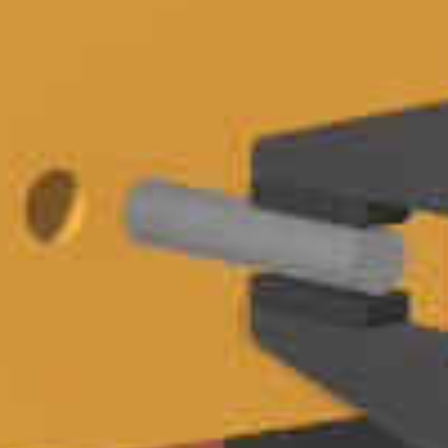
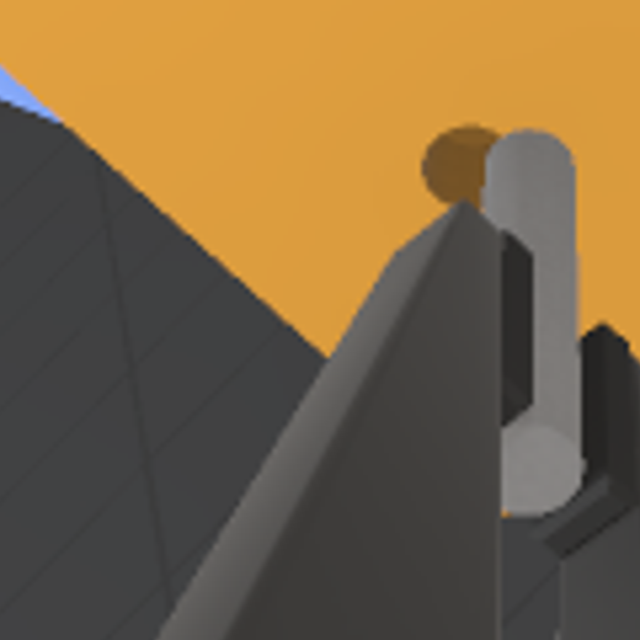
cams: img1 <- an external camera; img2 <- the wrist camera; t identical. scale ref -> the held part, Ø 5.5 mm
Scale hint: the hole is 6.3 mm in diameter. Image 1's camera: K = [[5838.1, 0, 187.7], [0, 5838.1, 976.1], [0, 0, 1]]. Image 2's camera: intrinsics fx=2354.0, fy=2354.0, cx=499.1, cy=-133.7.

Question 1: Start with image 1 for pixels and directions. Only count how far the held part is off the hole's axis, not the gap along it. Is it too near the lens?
No
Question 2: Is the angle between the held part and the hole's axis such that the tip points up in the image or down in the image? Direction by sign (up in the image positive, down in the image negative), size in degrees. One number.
0
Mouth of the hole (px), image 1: (55, 206)
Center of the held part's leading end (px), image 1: (147, 211)
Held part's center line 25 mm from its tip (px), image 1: (342, 252)
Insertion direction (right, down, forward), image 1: [-0.62, -0.23, 0.75]
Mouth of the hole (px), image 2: (470, 168)
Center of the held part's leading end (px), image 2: (529, 168)
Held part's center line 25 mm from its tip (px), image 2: (527, 415)
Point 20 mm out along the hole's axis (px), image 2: (460, 349)
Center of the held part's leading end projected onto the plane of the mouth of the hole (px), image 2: (530, 122)
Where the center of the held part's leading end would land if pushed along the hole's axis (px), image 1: (104, 201)
